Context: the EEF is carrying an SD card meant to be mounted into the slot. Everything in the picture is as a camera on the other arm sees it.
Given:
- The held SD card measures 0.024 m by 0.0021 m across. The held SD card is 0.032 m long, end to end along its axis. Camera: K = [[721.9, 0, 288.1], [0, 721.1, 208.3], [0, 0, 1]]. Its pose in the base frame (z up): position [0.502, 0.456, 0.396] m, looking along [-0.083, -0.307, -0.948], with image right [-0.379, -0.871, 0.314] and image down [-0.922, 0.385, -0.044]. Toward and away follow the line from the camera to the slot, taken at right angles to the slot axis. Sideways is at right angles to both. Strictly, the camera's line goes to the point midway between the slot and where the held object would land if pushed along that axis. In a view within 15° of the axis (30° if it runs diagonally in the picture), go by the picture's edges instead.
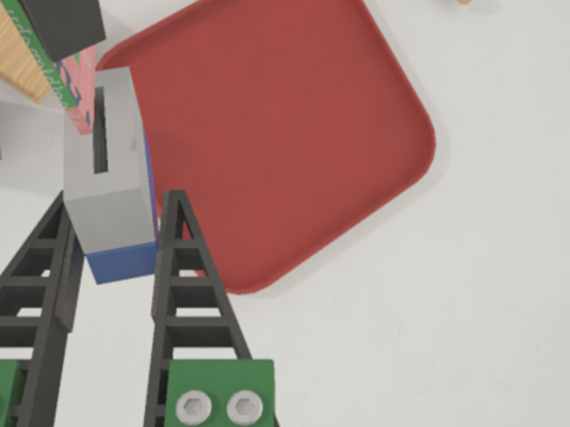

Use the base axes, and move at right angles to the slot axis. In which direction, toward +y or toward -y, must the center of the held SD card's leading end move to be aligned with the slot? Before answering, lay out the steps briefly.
Move to the right ≈ -0.7 mm, along [-0.11, -0.99, 0.11]
Move further from the camera ≈ -2.2 mm, along [0.70, -0.15, -0.69]
y: -0.7 × -0.99 + -2.2 × -0.15 = 1.0 mm
So: +y
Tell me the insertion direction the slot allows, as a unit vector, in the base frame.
[-0.70, 0.00, -0.71]
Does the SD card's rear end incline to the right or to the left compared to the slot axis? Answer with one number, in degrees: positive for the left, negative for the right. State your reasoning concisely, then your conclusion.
Leading end at [89, 80]
10 mm back along its center line: [67, 40]
If it were straight, that would be at [74, 31]
The difference has a component of 8.7 px to the left
At about 6.3 px/mm, that's 8.7 / 6.3 = 1.4 mm
Its rear end leans asin(1.4 / 10) = 8° that way, so its leading end points to the right
So: 8
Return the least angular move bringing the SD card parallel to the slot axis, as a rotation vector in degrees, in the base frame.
[7, 8, -7]
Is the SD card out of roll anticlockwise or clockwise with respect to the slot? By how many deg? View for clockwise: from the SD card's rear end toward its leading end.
Clockwise, 6°
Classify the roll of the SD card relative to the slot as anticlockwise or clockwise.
Clockwise
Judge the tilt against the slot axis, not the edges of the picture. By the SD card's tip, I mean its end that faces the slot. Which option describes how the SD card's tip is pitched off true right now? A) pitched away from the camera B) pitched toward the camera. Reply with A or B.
A
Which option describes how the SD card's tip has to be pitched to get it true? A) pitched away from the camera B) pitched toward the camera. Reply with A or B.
B
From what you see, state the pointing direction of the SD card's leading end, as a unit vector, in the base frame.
[-0.58, -0.16, -0.80]
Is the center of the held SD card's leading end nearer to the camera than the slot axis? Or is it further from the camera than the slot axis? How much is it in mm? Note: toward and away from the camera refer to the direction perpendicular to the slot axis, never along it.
Further, 2.2 mm
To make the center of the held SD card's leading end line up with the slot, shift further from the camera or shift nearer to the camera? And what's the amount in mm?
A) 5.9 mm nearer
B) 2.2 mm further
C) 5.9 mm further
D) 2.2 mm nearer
D
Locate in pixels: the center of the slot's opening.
[99, 127]
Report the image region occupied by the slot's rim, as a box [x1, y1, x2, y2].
[90, 85, 108, 174]
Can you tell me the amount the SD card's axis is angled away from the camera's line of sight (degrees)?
46°
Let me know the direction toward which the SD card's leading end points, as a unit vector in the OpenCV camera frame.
[0.11, 0.51, 0.85]
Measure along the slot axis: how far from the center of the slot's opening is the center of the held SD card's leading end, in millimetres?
8.7 mm
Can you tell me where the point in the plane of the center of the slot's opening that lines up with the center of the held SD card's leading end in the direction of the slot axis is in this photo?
[100, 119]
